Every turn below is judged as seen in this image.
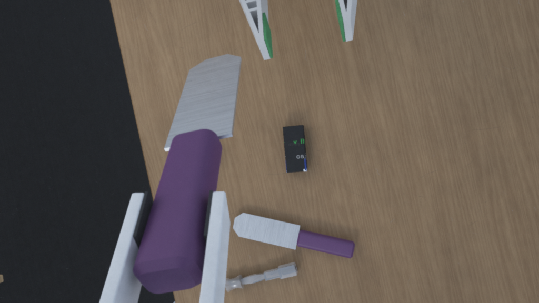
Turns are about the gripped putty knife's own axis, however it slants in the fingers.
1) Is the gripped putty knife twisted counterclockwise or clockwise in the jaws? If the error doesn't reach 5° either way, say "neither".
Counterclockwise
